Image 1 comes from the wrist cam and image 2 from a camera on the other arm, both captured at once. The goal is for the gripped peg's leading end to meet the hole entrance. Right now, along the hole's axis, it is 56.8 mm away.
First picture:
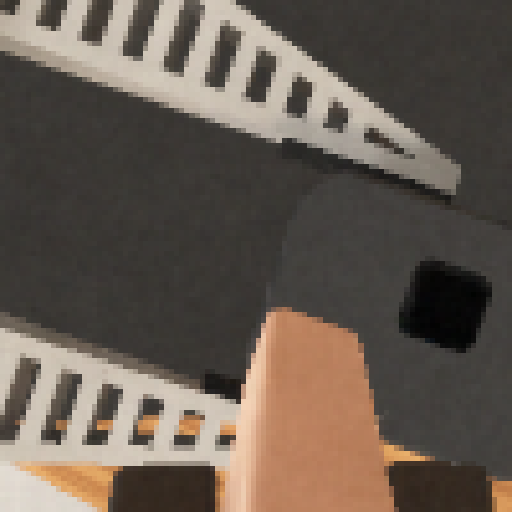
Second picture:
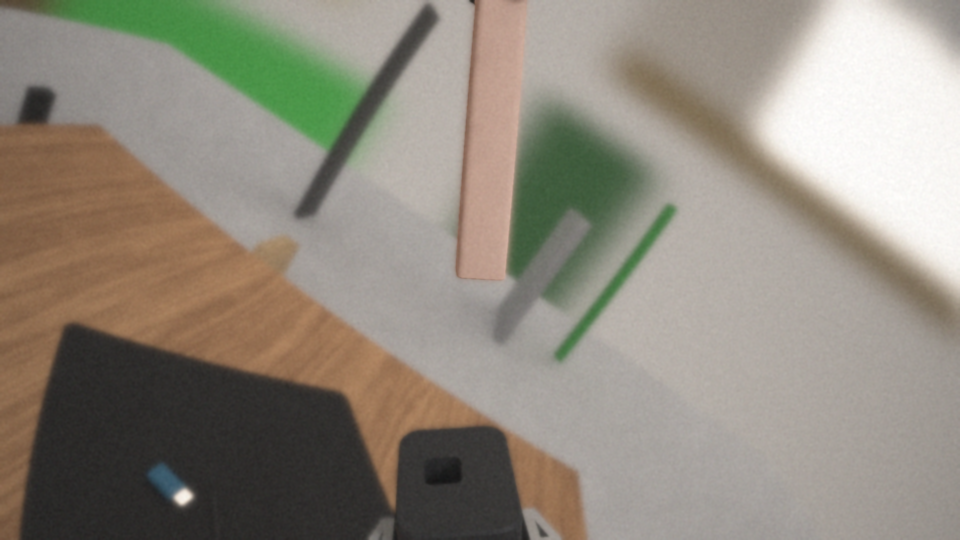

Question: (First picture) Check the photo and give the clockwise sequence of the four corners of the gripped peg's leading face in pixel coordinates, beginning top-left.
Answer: (271, 303), (364, 335), (331, 425), (240, 394)

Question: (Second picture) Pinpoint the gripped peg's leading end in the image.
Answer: (479, 274)

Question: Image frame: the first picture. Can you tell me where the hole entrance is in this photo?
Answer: (445, 305)

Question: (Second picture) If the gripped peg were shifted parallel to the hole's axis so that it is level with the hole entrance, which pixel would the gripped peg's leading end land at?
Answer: (484, 494)

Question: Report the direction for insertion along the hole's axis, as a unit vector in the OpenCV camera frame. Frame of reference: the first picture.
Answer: [0.08, -0.03, 1.00]

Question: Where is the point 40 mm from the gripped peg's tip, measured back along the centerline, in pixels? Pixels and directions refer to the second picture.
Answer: (497, 45)

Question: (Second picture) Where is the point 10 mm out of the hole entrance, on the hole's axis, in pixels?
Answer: (439, 442)

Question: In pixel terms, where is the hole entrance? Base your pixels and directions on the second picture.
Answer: (442, 470)

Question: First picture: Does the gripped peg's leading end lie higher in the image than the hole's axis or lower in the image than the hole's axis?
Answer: lower

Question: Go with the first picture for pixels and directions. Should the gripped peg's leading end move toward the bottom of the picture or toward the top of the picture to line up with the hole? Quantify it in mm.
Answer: up, 6.1 mm

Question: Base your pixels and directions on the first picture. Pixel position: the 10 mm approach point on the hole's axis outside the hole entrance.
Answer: (444, 304)

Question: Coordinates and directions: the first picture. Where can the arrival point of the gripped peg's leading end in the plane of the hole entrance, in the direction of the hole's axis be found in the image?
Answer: (345, 356)

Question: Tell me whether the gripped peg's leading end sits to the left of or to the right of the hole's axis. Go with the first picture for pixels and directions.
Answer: left

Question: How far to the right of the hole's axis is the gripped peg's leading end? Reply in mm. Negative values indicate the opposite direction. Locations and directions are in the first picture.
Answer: -11.9

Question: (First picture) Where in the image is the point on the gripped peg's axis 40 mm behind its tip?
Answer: (302, 467)

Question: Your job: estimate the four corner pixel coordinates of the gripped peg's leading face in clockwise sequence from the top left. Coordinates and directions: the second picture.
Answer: (454, 267), (500, 270), (506, 282), (455, 279)

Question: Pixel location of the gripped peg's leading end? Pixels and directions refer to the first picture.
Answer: (302, 365)

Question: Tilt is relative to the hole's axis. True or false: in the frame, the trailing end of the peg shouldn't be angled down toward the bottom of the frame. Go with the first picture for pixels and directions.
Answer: True

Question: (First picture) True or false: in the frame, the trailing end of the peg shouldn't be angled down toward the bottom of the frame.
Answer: True
